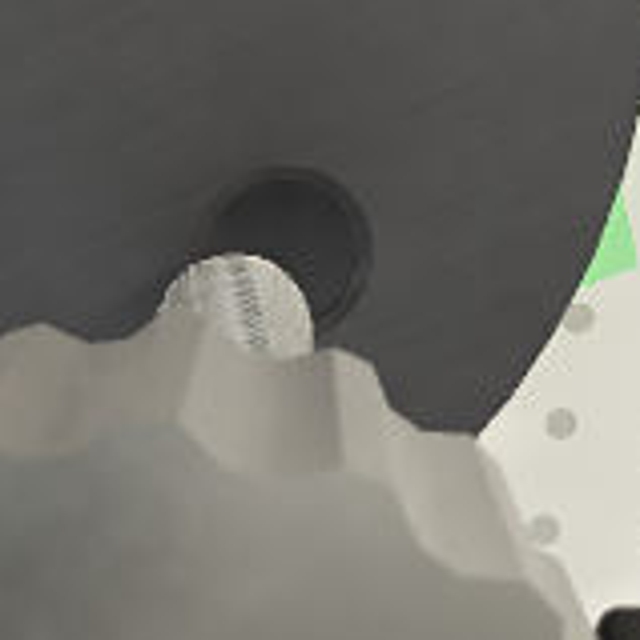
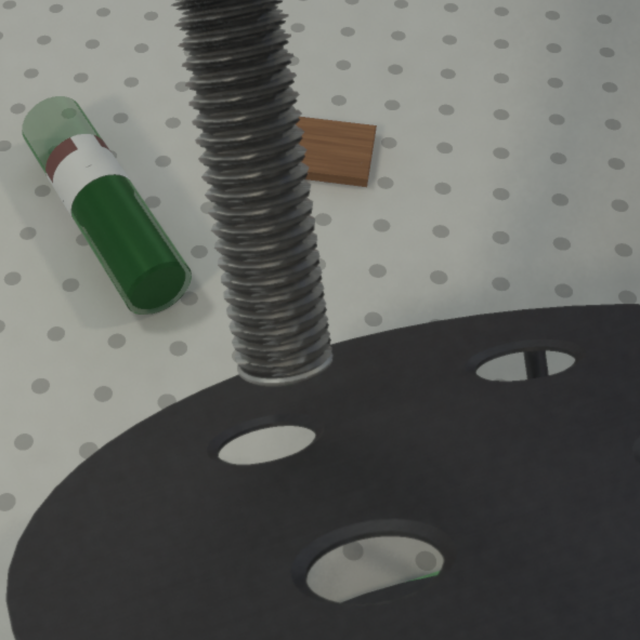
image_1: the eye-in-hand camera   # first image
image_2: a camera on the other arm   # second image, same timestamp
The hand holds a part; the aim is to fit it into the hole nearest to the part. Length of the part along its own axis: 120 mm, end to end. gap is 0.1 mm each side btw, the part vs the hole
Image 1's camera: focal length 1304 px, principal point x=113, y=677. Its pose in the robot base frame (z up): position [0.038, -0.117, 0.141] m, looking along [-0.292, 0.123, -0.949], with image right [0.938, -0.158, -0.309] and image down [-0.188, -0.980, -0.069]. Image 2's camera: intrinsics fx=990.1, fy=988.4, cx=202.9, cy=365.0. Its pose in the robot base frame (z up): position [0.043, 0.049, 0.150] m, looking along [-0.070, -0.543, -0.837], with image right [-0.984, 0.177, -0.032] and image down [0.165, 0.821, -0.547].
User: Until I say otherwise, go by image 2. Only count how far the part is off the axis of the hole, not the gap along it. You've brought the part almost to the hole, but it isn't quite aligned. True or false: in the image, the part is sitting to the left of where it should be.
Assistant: False
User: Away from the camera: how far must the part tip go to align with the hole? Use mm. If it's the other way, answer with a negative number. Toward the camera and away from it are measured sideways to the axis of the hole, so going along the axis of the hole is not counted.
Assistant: -3.8
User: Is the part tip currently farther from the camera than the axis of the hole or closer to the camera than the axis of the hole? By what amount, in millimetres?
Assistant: Farther, 3.8 mm
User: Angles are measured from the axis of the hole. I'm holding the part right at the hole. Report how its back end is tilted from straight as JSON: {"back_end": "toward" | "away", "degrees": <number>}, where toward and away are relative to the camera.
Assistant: {"back_end": "toward", "degrees": 7.5}
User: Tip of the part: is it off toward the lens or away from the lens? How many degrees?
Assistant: Away from the lens, 7.5°
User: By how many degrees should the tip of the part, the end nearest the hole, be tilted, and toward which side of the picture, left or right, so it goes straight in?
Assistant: 3.0° to the right
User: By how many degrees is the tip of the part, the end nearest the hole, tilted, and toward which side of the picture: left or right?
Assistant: 3.0° to the left
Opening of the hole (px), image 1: x=280, y=260
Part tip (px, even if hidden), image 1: x=234, y=331
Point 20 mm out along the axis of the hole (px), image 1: x=289, y=310
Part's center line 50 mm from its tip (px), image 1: x=210, y=453
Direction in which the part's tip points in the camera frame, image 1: [0.13, -0.46, 0.88]
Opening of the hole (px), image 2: x=265, y=437
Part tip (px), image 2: x=285, y=365
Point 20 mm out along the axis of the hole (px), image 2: x=243, y=345
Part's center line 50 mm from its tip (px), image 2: x=246, y=117
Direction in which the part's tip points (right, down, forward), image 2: [0.17, 0.89, 0.41]
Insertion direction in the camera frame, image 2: [0.23, 0.93, 0.29]
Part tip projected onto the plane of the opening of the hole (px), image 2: x=297, y=423
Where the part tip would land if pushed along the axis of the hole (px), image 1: x=231, y=299
